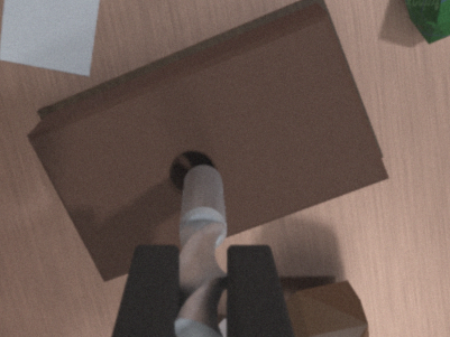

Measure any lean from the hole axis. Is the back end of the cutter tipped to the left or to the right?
right
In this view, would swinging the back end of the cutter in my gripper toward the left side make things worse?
No
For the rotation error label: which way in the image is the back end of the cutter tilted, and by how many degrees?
Right, 2°
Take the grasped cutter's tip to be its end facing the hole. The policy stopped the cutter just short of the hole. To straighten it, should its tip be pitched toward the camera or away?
Its tip should be pitched toward the camera.
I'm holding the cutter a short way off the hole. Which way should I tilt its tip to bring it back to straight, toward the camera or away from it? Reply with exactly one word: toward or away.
toward
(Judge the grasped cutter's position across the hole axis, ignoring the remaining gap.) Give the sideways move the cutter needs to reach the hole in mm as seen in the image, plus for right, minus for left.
-3.7 mm
